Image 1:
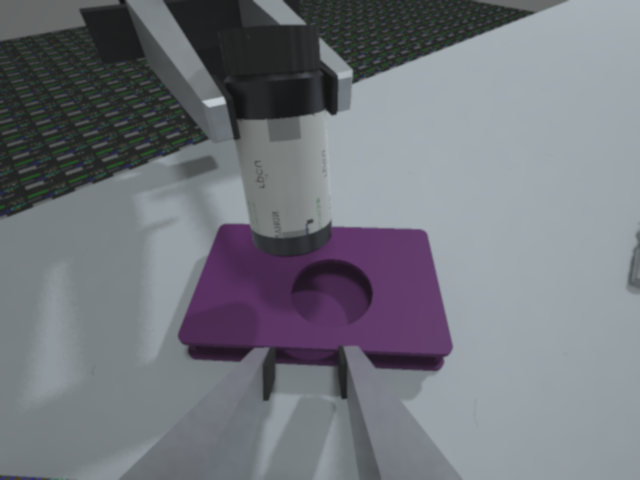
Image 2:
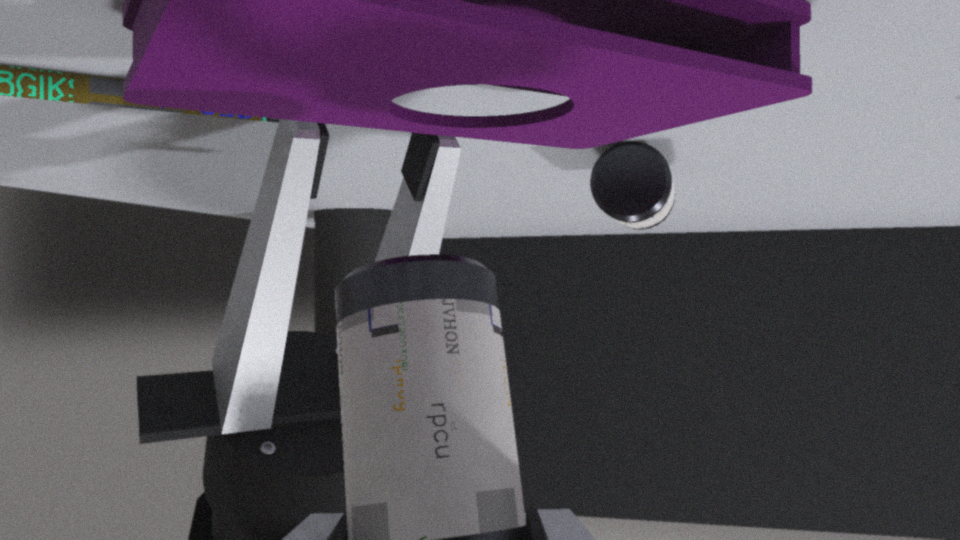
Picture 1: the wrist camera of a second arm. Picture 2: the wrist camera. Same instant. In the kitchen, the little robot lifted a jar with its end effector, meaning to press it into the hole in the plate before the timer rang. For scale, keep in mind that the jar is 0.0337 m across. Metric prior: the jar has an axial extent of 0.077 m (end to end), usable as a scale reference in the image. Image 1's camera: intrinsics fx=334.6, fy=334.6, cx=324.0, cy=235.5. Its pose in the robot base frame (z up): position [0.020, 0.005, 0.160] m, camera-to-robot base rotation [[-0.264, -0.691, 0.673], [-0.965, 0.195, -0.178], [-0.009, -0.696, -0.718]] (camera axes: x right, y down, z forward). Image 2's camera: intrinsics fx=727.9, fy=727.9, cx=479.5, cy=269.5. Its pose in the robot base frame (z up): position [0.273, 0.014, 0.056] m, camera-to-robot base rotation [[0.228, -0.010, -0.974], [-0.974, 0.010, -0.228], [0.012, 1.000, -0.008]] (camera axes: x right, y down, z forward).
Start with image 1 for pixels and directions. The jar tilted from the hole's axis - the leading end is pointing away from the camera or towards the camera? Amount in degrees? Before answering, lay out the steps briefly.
If it were straight, the jar would be seen about 44° from end-on
It's seen about 62° from end-on
Its rear end leans 62 - 44 = 18° away from the camera, so its leading end points towards the camera
Final answer: towards, 18 degrees

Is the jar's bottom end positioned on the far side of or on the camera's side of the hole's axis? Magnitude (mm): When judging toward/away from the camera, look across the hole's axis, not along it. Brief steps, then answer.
Image 1: leading end at [293, 238], hole at [331, 290]
Image 2: leading end at [415, 277], hole at [480, 109]
Let g be the gap along the axis, d the offset away from image 1's camera, and s the offset to the right in image 1
s ≈ -16.6 mm
In image 1 it looks 21.7 mm out along the axis: 0.57 g + 0.82 d + 0.07 s = 21.7
In image 2 it looks 34.8 mm out along the axis: 0.97 g - 0.2 d + 0.1 s = 34.8
Solving: g = 37.9 mm, d = 1.5 mm
Final answer: far side, 1.5 mm

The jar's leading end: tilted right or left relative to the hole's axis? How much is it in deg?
right, 2 degrees

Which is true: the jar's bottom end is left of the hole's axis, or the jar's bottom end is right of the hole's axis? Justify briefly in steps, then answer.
Leading end at [293, 238], hole at [331, 290]
Gap along the axis ≈ 37.7 mm
Pushed straight in, it lands at [298, 289]
Its miss has a component of 32.5 px left
Scale that way ≈ 1.97 px/mm
Offset = 32.5 / 1.97 = 16.5 mm
Final answer: left
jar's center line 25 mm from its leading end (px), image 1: [286, 183]
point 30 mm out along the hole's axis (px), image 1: [332, 251]
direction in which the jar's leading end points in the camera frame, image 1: [0.06, 0.88, 0.47]
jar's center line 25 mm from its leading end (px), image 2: [425, 395]
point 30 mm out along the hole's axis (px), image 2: [482, 242]
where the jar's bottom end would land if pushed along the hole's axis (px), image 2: [413, 100]

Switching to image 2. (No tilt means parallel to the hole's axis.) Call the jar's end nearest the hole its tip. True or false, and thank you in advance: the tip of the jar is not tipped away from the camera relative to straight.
False

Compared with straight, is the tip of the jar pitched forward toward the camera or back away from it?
The tip is pitched back away from the camera.

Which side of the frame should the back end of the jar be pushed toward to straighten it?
Left

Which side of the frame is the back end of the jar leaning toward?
Right
